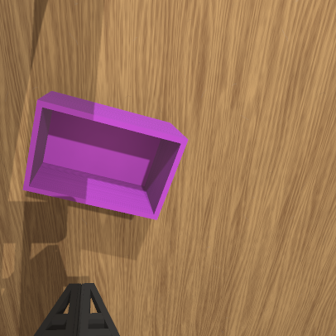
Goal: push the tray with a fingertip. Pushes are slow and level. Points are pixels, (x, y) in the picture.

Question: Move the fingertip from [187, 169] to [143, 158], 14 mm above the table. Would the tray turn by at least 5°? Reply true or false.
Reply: false
